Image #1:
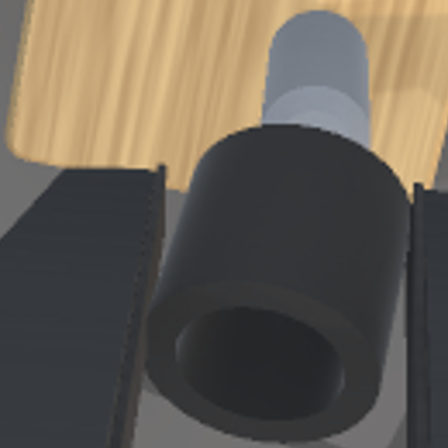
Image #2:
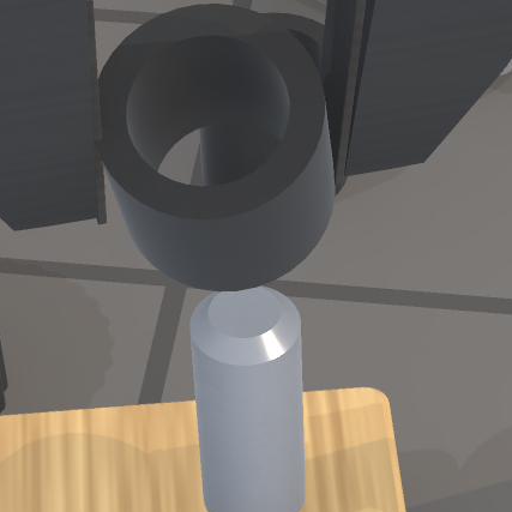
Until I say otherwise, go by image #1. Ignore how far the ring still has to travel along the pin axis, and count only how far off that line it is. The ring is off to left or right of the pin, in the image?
Left
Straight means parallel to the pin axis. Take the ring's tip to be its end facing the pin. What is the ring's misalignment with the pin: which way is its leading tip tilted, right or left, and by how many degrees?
Right, 8 degrees
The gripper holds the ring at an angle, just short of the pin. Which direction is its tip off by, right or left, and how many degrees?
Right, 8 degrees
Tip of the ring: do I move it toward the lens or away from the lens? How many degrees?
Away from the lens, 23°
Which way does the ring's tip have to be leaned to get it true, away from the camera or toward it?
Away
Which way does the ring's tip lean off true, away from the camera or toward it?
Toward
